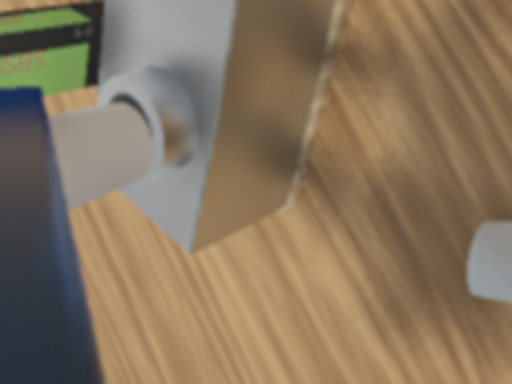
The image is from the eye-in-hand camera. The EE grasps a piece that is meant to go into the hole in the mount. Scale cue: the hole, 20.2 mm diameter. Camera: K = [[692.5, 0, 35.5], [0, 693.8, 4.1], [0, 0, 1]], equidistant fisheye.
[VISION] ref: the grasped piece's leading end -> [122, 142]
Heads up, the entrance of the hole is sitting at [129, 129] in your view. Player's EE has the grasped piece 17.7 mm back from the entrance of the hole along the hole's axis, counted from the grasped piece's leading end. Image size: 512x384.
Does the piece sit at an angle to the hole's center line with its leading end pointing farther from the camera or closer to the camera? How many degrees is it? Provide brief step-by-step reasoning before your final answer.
If it were straight, the piece would be seen about 58° from end-on
It's seen about 45° from end-on
Its back end leans 58 - 45 = 13° closer to the camera, so its leading end points farther from the camera
So: Farther, 13 deg

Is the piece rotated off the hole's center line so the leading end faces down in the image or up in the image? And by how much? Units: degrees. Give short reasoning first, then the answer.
Leading end at [122, 142]
10 mm back along its center line: [90, 152]
If it were straight, that would be at [84, 155]
The difference has a component of 1.2 px up in the image
At about 4.66 px/mm, that's 1.2 / 4.66 = 0.3 mm
Its back end leans asin(0.3 / 10) = 2° that way, so its leading end points down in the image
So: Down, 2 deg

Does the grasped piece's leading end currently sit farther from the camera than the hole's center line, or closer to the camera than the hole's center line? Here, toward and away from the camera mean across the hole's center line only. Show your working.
Leading end at [122, 142], hole at [129, 129]
Gap along the axis ≈ 17.7 mm
Pushed straight in, it lands at [182, 121]
Its miss has a component of 52.9 px closer to the camera
Scale that way ≈ 2.29 px/mm
Offset = 52.9 / 2.29 = 23.1 mm
So: Closer
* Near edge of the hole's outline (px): [149, 122]
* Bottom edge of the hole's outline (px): [141, 165]
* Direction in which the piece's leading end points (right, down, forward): [0.76, -0.07, 0.65]
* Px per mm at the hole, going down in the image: 3.8
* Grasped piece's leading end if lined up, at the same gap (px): [72, 148]
